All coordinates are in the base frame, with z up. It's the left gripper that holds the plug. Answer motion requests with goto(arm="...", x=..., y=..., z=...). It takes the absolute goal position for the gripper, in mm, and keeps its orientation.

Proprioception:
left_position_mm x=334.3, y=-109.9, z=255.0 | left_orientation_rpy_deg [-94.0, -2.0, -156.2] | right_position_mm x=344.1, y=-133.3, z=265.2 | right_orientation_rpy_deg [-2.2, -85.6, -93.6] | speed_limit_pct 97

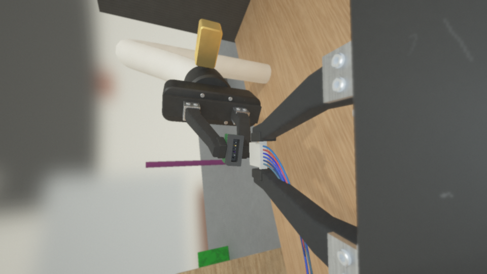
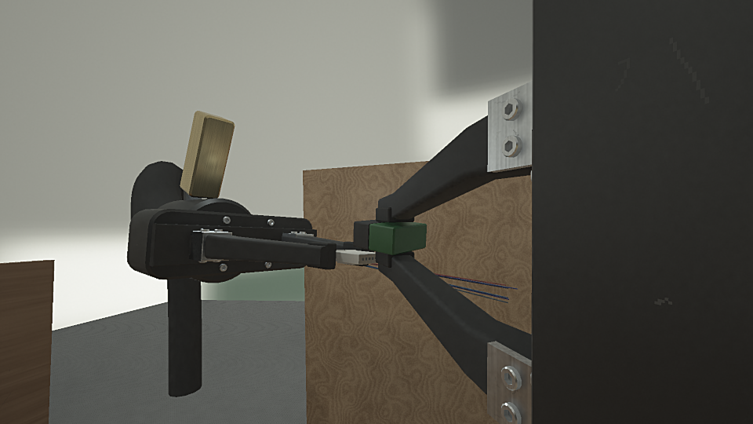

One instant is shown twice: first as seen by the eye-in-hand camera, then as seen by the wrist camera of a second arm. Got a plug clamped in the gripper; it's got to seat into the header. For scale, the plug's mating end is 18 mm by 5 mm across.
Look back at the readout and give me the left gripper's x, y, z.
x=334.3, y=-109.9, z=255.0
